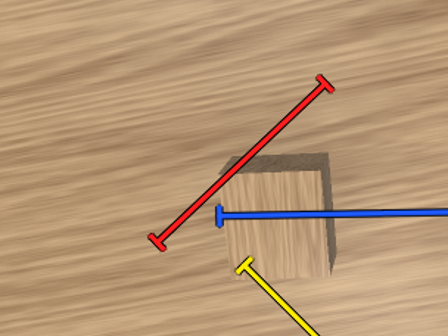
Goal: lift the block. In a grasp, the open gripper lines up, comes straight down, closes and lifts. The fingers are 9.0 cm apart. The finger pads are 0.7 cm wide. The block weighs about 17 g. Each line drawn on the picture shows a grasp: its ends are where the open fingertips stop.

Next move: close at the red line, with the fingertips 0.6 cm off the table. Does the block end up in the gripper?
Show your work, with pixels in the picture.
Open fingertips: (157, 242) and (325, 83)
Way in: clear.
The fingers overlap it by 1.3 cm from their tips.
They meet a corner or a slope.
That's too steep for friction to hold.
Answer: No.
